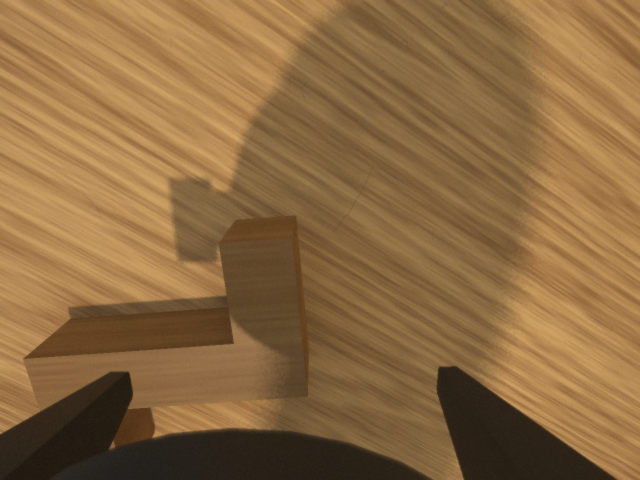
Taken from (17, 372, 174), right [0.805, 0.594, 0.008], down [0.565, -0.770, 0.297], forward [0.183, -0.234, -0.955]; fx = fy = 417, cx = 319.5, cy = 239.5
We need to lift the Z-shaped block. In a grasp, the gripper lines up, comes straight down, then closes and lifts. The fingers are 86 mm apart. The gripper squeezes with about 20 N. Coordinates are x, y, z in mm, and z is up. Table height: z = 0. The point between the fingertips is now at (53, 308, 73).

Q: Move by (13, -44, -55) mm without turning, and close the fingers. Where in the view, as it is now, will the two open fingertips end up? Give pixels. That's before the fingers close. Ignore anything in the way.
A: (161, 388) and (358, 385)

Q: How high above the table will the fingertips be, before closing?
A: 18 mm

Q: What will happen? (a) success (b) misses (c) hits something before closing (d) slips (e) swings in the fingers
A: c
